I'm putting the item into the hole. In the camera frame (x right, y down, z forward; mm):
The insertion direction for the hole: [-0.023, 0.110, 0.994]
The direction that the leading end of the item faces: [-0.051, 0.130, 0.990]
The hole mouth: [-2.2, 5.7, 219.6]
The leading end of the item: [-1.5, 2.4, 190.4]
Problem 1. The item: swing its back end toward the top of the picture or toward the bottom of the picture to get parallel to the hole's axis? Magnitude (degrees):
Down, 1.2 deg

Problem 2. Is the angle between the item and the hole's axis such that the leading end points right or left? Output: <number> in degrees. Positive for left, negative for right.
1.6

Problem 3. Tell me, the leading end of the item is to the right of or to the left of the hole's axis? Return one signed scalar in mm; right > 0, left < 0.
0
